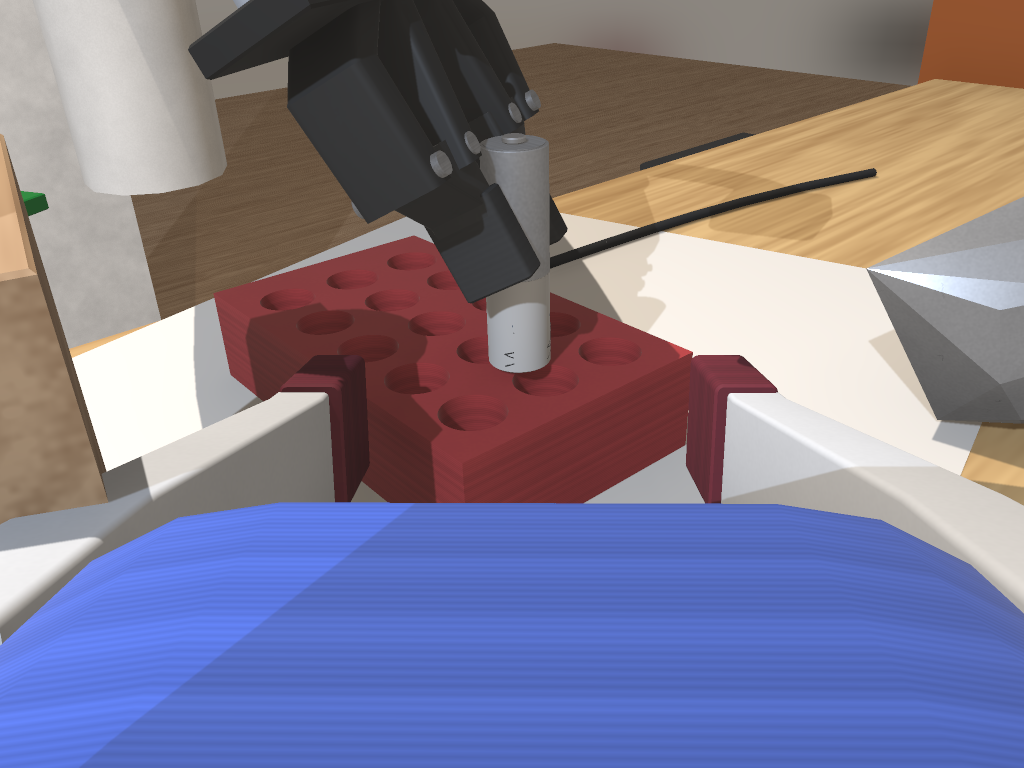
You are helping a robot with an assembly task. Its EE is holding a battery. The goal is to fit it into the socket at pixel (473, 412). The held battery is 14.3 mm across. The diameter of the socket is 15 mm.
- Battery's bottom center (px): (519, 359)
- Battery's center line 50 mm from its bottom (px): (513, 142)
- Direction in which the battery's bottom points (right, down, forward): [0.03, 0.87, 0.48]
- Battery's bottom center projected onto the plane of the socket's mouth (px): (519, 363)
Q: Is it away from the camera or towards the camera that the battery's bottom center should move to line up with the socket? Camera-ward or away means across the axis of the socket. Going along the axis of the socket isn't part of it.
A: Towards
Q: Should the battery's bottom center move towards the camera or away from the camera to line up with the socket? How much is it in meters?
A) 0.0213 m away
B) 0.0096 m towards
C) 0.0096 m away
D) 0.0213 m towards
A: D
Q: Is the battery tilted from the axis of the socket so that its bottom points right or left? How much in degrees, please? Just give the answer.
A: 0°
